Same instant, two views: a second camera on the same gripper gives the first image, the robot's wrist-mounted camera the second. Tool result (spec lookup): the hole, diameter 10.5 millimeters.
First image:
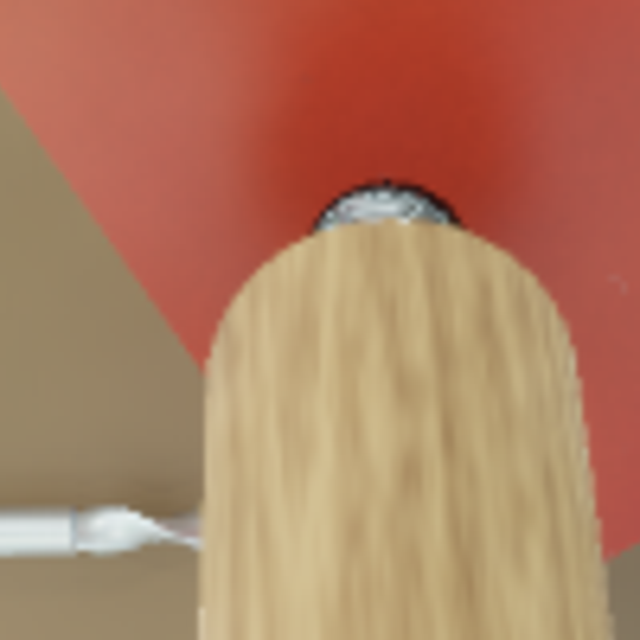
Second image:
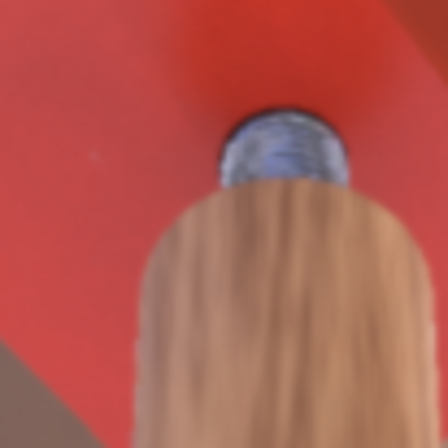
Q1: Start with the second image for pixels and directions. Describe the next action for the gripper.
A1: It's lined up and straight, so guide it straight in.
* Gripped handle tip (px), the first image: [384, 258]
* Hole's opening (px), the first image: [387, 258]
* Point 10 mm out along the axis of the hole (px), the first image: [391, 319]
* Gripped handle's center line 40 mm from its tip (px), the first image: [399, 549]
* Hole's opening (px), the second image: [283, 165]
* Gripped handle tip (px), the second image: [286, 166]
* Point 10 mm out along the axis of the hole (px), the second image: [283, 229]
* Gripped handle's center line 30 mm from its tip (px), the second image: [286, 380]
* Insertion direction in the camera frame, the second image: [0.00, -0.62, 0.79]
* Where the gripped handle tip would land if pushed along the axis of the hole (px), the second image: [286, 165]
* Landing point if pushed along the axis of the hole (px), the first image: [384, 257]

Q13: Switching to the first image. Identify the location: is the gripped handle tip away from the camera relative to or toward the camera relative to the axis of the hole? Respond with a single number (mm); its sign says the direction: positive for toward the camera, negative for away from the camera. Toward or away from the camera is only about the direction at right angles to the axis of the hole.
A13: 0.0

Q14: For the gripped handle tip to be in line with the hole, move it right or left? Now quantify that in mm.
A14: Right, 0.2 mm
